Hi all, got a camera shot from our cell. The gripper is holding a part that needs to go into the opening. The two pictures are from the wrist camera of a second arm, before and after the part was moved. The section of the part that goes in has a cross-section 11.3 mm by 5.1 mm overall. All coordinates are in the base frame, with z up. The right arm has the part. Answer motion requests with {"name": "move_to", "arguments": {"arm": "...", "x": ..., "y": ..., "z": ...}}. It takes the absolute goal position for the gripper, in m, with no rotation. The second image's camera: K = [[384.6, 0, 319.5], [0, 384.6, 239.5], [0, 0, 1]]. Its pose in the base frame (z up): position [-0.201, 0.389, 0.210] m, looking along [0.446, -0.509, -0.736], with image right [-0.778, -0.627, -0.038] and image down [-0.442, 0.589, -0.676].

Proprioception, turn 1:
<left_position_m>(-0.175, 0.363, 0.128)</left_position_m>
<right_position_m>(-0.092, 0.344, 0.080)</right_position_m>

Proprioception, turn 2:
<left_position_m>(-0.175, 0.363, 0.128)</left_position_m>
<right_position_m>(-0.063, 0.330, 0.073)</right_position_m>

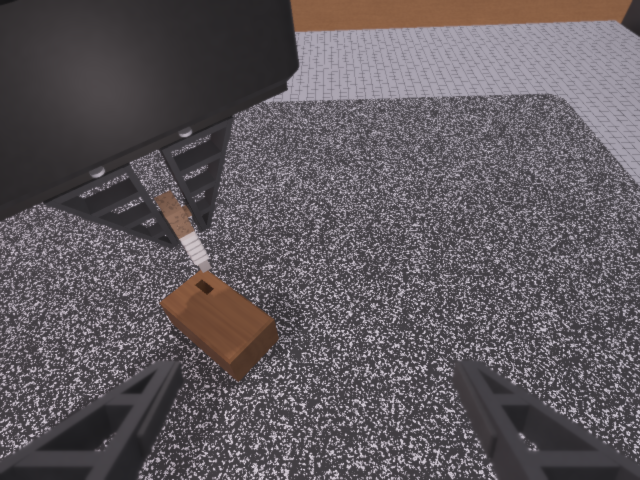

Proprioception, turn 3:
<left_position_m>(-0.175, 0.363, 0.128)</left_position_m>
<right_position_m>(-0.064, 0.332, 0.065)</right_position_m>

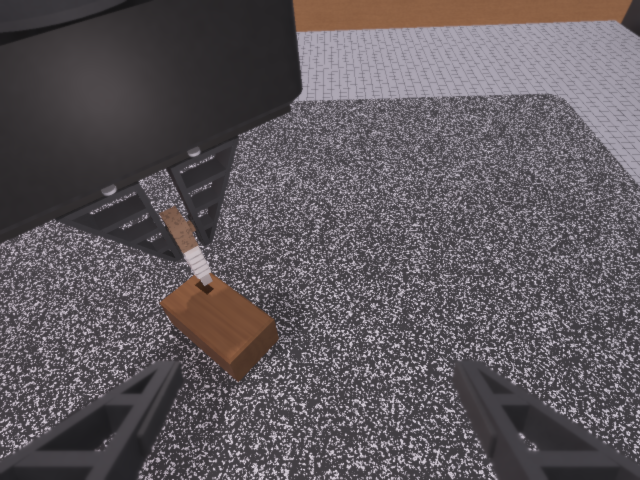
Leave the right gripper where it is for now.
{"name": "move_to", "arguments": {"arm": "right", "x": -0.064, "y": 0.332, "z": 0.065}}
